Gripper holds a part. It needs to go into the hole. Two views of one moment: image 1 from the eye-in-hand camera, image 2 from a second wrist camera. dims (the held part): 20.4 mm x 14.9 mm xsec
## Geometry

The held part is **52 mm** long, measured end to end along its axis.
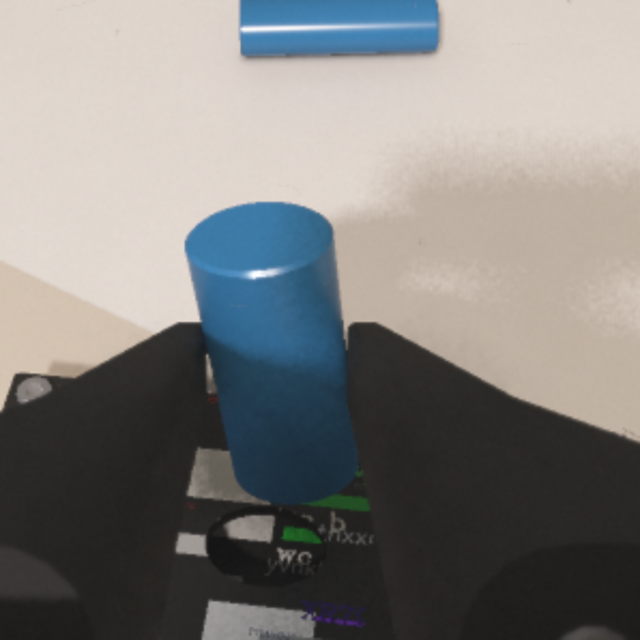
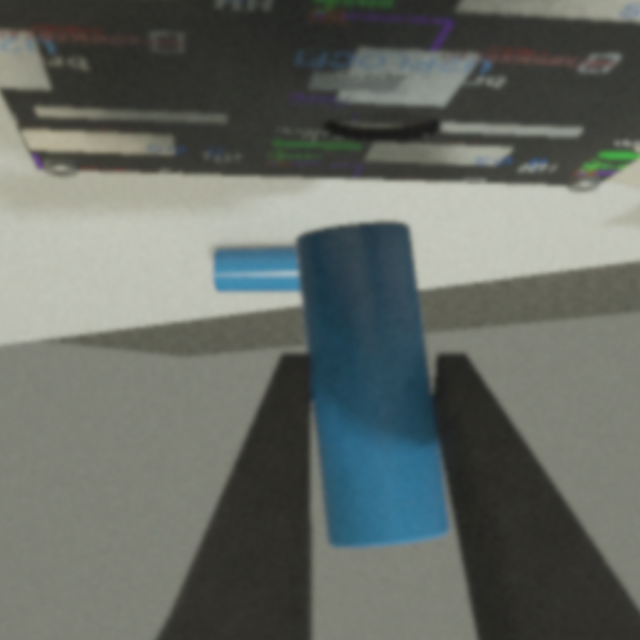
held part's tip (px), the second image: (352, 230)
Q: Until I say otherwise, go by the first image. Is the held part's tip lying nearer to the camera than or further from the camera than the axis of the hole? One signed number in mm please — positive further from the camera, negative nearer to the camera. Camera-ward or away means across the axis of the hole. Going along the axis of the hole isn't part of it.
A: 3.9
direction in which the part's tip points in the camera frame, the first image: [0.11, 0.73, 0.68]
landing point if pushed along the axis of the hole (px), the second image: (350, 135)
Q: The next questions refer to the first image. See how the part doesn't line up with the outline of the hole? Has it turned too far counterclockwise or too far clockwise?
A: counterclockwise
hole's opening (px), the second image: (382, 127)
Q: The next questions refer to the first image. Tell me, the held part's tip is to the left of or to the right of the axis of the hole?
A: right
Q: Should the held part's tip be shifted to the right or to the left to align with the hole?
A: left
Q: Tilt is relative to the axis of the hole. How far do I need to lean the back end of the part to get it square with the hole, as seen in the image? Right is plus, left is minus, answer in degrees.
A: 5.8°
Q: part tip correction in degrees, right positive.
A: -5.8
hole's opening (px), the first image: (265, 545)
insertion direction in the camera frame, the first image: [0.01, 0.70, 0.71]
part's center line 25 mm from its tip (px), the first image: (279, 368)
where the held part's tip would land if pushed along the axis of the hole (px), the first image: (296, 525)
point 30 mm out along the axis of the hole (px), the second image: (386, 298)
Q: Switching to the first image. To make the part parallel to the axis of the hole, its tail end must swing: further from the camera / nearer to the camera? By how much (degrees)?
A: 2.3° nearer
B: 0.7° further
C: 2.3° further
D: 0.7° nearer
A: A
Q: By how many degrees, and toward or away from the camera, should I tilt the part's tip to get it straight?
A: 2.3 degrees, away from the camera.
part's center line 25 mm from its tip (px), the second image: (369, 374)
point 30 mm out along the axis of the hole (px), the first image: (262, 443)
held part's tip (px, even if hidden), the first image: (296, 468)
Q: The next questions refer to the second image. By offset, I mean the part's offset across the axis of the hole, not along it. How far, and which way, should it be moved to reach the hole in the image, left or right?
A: 5.5 mm right
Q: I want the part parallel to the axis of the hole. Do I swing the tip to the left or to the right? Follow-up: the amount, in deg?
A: 5.6° right
